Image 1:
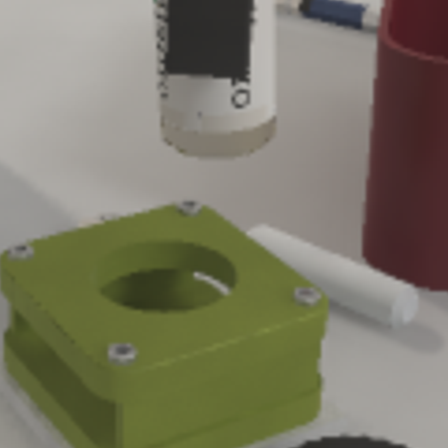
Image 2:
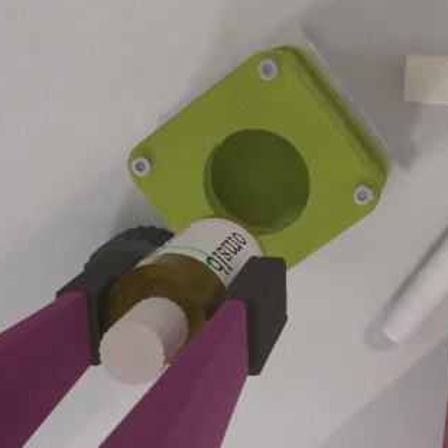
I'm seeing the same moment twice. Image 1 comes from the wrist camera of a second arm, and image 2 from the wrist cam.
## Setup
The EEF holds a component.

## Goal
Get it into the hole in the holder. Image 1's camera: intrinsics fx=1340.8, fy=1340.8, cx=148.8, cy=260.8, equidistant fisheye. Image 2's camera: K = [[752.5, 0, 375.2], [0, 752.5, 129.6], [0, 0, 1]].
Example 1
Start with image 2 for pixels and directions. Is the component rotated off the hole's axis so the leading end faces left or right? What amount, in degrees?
1.2 deg left
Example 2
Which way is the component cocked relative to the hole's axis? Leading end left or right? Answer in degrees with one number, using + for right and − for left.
-1.2
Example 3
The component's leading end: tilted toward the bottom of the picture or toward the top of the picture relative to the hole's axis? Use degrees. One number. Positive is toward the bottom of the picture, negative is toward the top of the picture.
2.9
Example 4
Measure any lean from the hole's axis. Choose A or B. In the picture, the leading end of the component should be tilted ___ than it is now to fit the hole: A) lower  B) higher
B
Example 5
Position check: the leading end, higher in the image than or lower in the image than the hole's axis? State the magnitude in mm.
10.6 mm lower
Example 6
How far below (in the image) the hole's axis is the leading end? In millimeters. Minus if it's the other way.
10.6
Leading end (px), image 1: (218, 140)
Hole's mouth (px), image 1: (164, 274)
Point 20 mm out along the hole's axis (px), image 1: (164, 188)
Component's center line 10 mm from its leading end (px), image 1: (216, 93)
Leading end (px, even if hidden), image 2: (223, 258)
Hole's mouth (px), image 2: (256, 183)
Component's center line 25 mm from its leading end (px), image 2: (189, 293)
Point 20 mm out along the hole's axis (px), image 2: (235, 202)
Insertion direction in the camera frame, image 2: [0.10, -0.18, 0.98]
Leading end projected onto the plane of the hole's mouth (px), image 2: (257, 219)
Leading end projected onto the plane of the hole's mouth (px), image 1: (215, 277)
